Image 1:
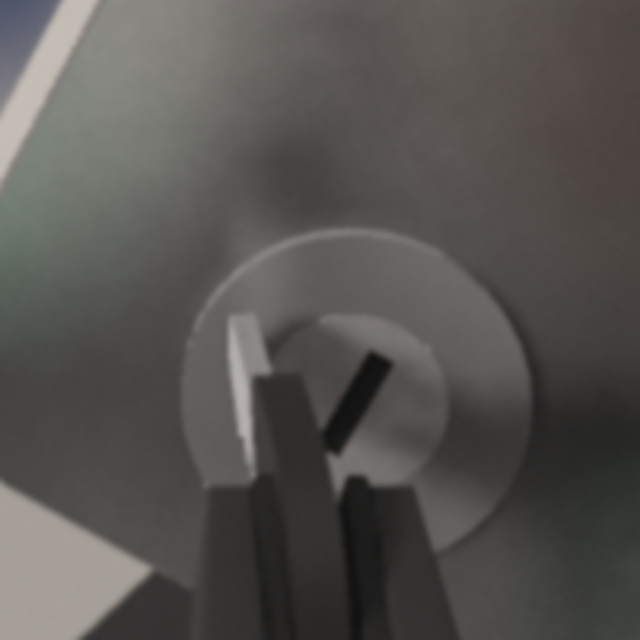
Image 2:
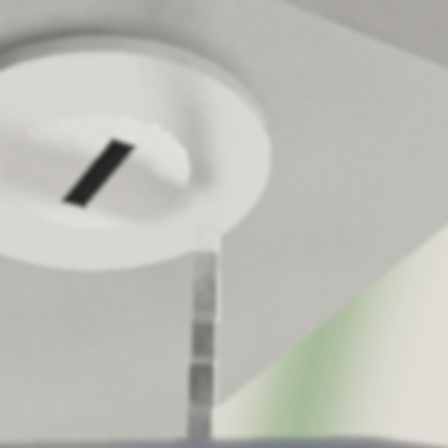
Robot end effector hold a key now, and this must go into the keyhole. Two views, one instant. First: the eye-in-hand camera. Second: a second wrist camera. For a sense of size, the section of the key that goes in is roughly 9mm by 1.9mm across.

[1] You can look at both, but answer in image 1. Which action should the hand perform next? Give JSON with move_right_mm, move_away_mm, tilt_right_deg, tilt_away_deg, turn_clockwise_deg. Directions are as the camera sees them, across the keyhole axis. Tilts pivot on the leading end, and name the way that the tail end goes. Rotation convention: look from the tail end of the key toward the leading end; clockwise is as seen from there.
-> {"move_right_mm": 8.7, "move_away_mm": 5.7, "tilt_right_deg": -6, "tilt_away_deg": -3, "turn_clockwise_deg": 32}
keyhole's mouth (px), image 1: (354,403)
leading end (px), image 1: (241,353)
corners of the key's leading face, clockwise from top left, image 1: (228,338), (252,336), (254,368), (230,370)
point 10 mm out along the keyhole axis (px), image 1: (362,455)
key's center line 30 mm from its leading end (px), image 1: (291,548)
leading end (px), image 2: (208,234)
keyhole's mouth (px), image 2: (97,174)
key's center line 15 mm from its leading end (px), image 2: (202,388)
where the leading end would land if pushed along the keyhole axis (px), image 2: (205,207)
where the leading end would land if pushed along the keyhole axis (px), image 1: (241,340)
